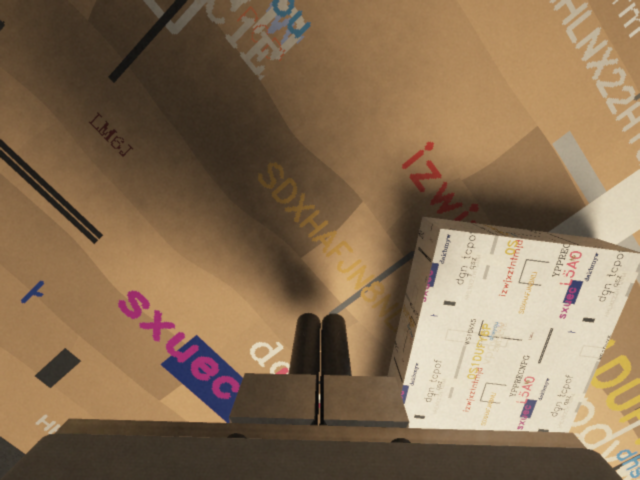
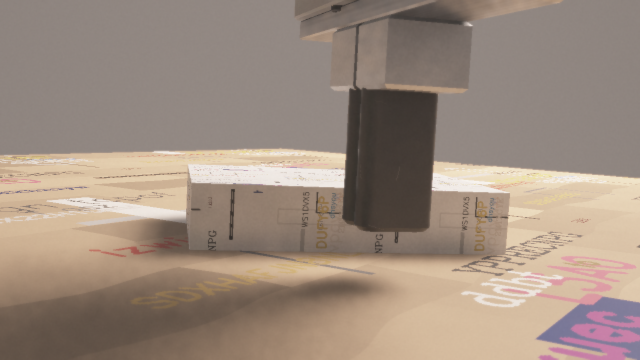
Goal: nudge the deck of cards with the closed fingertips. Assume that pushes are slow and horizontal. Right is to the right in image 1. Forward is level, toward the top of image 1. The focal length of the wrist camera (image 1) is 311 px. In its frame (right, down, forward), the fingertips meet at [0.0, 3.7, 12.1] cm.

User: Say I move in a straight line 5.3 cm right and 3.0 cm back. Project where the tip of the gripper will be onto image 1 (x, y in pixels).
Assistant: [448, 399]

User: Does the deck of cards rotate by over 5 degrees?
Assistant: Yes

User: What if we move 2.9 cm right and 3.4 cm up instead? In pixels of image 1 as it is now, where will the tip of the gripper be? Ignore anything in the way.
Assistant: [423, 403]

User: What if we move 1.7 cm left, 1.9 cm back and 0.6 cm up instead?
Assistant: [277, 384]

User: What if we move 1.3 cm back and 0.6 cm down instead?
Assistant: [321, 353]

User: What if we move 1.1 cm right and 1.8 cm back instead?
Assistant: [349, 373]

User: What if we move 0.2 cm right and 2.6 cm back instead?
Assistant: [326, 389]
